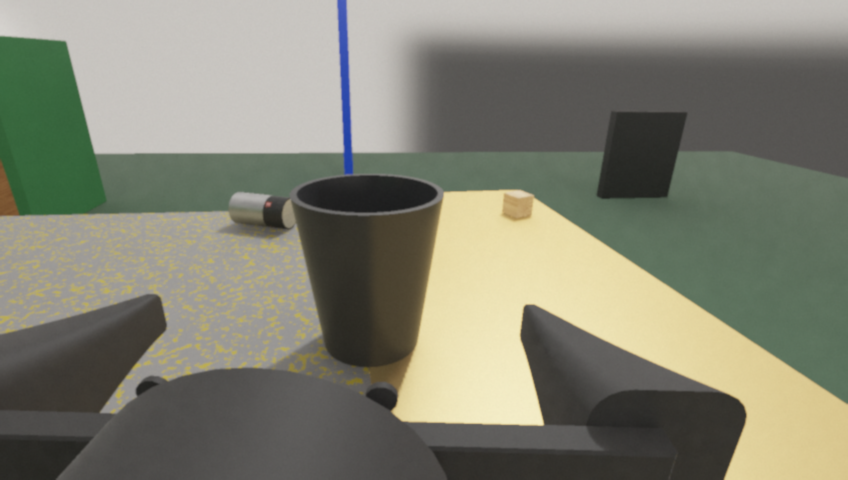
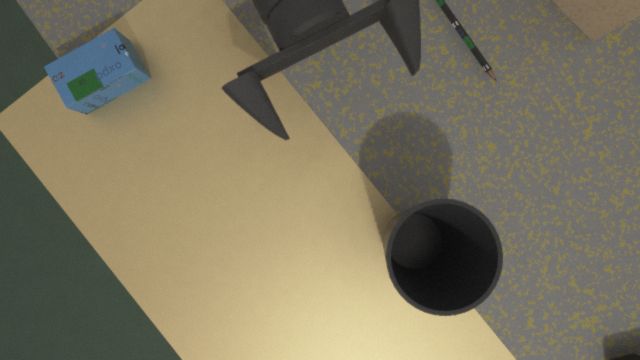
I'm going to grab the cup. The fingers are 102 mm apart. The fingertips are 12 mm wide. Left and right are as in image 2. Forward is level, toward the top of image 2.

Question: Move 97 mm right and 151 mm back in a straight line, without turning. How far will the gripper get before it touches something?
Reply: About 137 mm
